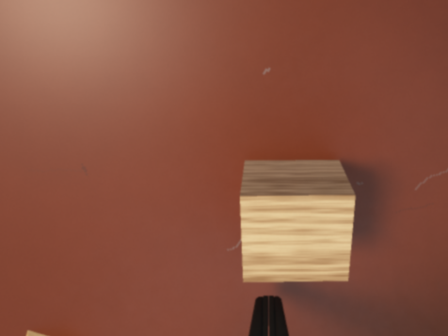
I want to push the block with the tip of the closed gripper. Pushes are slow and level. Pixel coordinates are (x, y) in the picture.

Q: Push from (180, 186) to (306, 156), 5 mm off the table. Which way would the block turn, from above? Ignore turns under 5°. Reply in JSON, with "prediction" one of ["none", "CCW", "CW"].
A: {"prediction": "CW"}
